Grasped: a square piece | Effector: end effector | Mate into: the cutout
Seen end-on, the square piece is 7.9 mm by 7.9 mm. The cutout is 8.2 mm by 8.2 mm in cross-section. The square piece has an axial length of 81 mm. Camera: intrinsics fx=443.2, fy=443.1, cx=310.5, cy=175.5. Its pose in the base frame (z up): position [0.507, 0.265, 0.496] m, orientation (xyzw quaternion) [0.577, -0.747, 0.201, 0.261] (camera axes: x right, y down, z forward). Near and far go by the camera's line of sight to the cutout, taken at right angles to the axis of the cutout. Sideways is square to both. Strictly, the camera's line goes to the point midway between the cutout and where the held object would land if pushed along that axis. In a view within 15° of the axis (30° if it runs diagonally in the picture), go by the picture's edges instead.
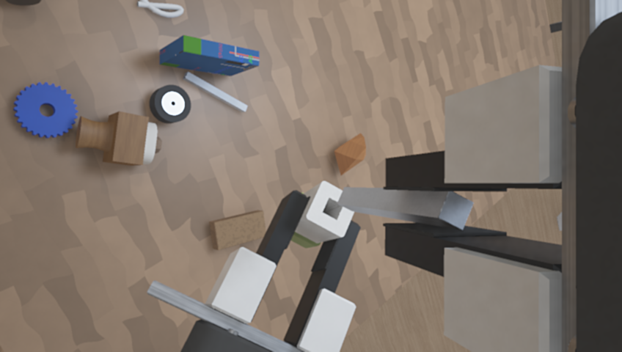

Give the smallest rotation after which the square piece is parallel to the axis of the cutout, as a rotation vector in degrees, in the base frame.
[6, 10, -5]
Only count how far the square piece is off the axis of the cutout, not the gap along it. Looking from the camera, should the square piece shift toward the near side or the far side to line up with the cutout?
Far side
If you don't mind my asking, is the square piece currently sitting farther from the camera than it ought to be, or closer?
closer
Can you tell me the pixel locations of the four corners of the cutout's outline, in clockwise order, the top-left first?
(329, 197), (343, 205), (336, 220), (322, 212)
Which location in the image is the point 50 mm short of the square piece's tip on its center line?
(401, 204)
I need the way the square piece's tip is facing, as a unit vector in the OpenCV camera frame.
[-0.26, 0.02, 0.97]
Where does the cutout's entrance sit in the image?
(332, 208)
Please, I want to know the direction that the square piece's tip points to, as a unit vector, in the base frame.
[-0.12, -0.38, -0.92]
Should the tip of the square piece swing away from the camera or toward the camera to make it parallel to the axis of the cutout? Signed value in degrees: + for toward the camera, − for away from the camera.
8
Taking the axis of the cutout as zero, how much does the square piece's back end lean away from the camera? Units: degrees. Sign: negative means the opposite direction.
-8
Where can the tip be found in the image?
(348, 199)
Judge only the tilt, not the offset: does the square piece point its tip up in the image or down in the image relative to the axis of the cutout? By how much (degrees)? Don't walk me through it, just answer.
up, 10°
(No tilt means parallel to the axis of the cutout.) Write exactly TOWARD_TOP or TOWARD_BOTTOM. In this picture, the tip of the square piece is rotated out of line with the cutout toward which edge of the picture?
TOWARD_TOP
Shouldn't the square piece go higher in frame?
No
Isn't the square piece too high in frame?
Yes
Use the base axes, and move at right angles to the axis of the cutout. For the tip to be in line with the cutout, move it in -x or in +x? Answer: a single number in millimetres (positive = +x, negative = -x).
-1.0
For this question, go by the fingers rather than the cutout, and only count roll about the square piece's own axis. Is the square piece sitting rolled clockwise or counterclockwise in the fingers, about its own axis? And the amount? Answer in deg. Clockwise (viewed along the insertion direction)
clockwise, 25°
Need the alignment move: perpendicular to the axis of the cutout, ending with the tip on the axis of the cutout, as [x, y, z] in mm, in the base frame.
[-1.0, -1.2, 0.7]
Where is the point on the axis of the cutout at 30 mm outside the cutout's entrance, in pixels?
(359, 197)
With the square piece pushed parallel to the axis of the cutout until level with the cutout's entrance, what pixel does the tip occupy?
(329, 207)
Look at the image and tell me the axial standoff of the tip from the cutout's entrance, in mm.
22.2 mm
